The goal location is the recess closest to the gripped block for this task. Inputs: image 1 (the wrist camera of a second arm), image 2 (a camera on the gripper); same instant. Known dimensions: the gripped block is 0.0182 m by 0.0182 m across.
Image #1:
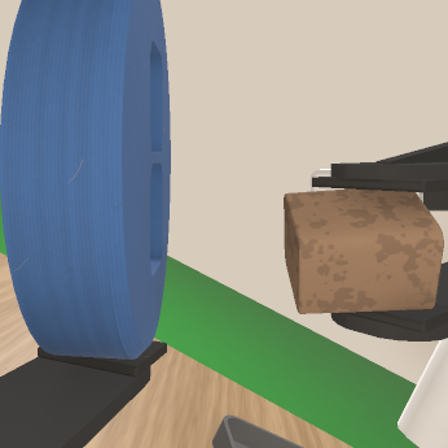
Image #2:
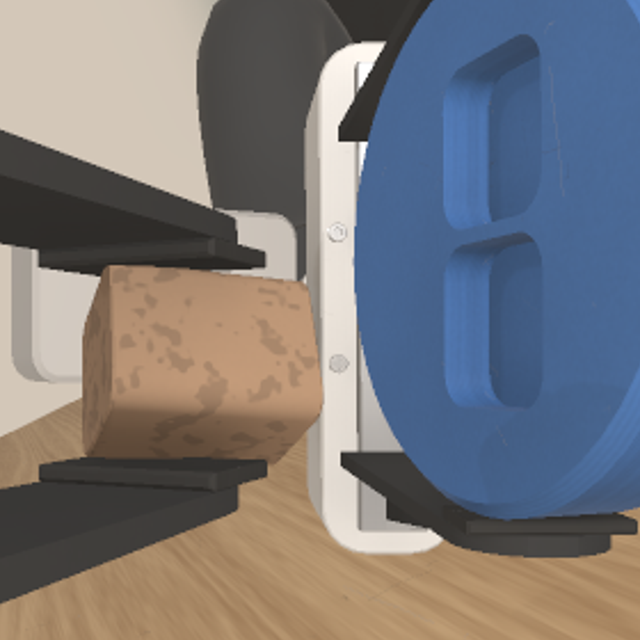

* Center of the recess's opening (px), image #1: (157, 216)
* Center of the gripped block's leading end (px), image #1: (291, 251)
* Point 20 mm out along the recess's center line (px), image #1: (255, 217)
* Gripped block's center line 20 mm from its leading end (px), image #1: (399, 246)
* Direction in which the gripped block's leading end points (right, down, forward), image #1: [-0.99, 0.08, 0.14]
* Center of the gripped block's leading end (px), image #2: (288, 375)
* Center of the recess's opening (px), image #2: (489, 324)
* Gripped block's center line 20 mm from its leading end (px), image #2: (127, 362)
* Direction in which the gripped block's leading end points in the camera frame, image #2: [0.95, 0.07, 0.31]
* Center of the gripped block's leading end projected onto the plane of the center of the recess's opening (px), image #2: (478, 373)
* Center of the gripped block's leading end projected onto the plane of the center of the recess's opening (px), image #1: (155, 248)

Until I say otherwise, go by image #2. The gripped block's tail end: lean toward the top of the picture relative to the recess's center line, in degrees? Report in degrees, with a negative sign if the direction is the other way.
5

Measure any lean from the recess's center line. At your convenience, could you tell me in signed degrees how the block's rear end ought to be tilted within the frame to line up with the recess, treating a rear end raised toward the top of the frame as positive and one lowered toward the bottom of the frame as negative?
-5°

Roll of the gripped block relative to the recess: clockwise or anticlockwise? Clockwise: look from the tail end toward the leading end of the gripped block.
Anticlockwise

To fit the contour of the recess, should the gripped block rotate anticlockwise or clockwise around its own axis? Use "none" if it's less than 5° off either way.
Clockwise

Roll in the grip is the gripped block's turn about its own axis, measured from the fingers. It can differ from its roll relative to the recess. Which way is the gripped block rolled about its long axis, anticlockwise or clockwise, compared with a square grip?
Anticlockwise

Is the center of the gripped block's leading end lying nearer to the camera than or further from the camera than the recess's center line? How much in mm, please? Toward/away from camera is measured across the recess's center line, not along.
Further, 2.5 mm

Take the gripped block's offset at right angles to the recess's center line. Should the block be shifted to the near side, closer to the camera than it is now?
Yes

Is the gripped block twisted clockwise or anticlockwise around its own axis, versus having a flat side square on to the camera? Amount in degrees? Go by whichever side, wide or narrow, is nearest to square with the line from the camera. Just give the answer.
Anticlockwise, 29°

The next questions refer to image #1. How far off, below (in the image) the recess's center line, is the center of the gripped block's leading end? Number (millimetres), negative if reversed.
6.6

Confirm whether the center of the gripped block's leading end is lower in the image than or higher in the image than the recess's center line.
Lower

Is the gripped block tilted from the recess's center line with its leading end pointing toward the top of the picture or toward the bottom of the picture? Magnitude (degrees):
Down, 5°

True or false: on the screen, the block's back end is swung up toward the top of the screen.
True
